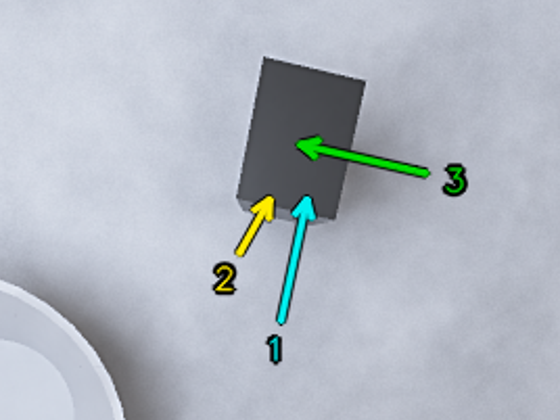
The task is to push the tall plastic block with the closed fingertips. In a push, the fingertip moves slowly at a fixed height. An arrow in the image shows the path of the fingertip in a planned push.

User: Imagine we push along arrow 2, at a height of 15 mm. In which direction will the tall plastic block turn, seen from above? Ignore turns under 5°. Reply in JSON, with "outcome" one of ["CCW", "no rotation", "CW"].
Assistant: {"outcome": "no rotation"}

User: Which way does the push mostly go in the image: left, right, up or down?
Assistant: up

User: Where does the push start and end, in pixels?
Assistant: From (239, 253) to (269, 199)
